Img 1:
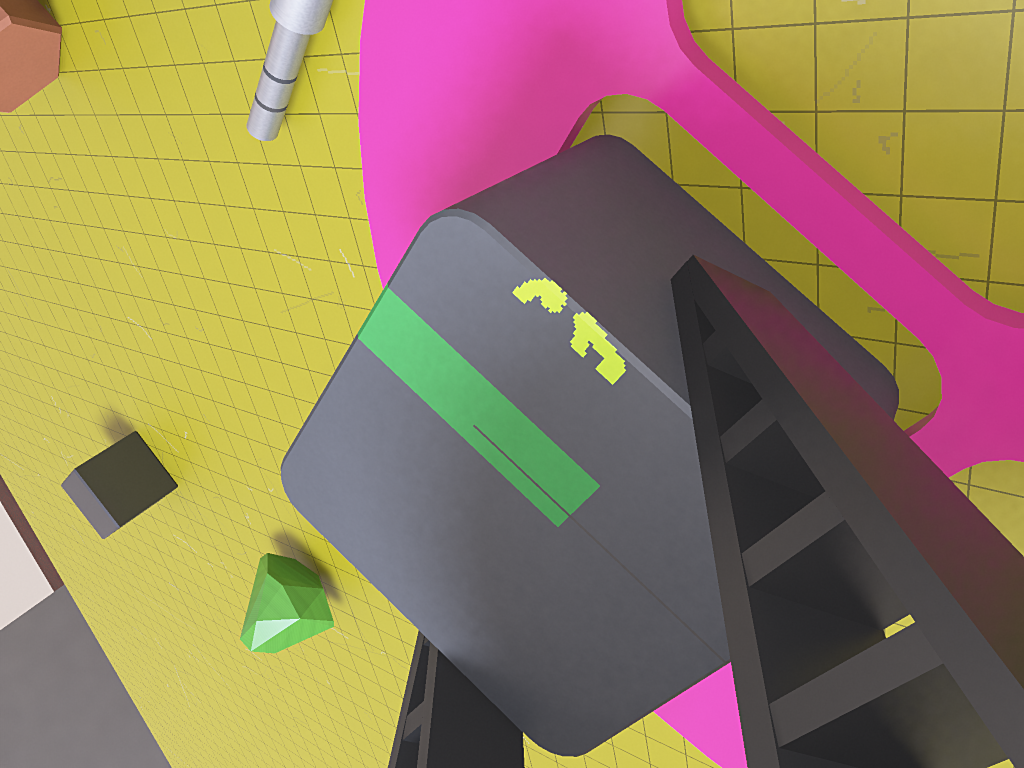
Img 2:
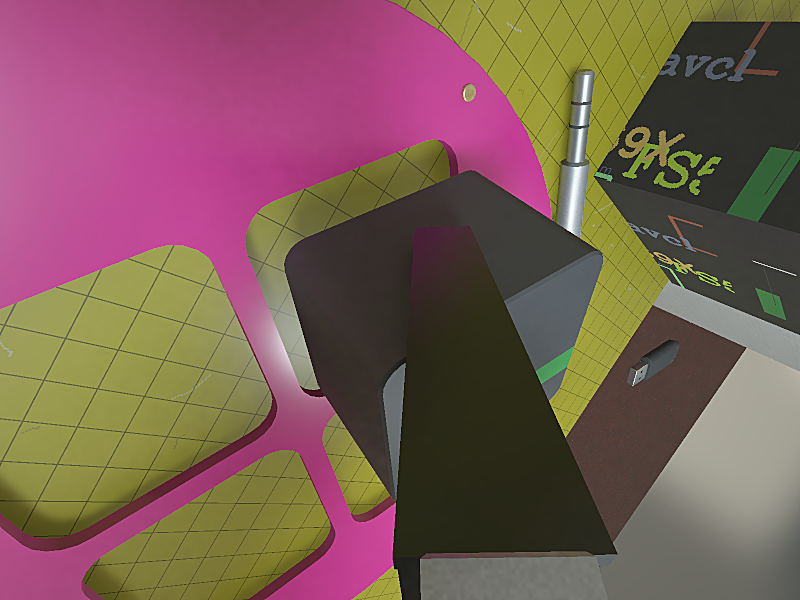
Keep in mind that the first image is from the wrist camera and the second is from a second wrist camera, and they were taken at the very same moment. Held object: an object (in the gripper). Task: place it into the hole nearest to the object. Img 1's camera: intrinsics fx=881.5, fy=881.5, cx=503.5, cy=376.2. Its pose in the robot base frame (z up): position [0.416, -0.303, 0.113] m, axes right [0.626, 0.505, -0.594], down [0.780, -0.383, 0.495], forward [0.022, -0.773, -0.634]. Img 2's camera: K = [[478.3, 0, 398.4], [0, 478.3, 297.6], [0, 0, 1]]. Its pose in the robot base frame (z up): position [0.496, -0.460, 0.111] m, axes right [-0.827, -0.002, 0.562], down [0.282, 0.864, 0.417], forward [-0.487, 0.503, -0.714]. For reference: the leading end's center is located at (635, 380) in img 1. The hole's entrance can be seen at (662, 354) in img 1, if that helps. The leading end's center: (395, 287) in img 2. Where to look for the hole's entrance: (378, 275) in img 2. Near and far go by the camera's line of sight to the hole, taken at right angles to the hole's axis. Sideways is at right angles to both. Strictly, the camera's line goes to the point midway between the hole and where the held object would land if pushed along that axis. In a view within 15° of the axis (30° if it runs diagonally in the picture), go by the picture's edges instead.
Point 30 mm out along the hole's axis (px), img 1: (556, 459)
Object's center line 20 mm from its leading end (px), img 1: (580, 441)
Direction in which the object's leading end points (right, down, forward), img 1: [0.48, -0.41, 0.77]
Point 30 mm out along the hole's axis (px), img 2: (444, 323)
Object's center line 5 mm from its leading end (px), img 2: (405, 298)
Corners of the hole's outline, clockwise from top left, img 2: (232, 217), (454, 129), (470, 312), (308, 408)
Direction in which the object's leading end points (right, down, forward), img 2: [-0.55, -0.58, 0.60]
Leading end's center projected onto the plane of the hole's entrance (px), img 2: (378, 275)
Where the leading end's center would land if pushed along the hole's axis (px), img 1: (661, 354)

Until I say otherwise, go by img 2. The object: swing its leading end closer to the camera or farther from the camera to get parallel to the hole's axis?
Farther

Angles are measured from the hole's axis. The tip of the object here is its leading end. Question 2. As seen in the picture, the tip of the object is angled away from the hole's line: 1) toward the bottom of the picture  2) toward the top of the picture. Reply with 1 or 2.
2

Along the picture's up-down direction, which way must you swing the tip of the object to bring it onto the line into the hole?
Downward

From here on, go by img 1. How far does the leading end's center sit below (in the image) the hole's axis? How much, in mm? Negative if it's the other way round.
-0.1
